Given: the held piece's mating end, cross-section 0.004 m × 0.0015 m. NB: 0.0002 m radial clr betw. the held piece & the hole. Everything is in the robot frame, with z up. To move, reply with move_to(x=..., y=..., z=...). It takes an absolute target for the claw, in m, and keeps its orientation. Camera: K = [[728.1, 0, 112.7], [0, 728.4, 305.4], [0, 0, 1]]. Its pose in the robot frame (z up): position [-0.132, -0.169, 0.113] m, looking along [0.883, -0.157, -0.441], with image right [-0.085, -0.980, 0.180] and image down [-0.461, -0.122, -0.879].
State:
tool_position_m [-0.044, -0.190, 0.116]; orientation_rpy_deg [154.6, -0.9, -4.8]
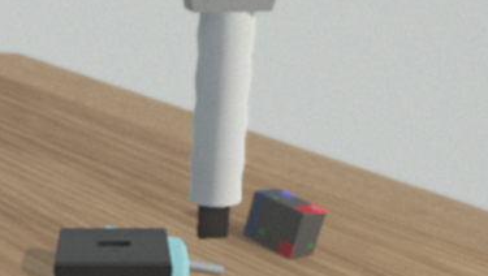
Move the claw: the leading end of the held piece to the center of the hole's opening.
move_to(x=-0.045, y=-0.177, z=0.113)
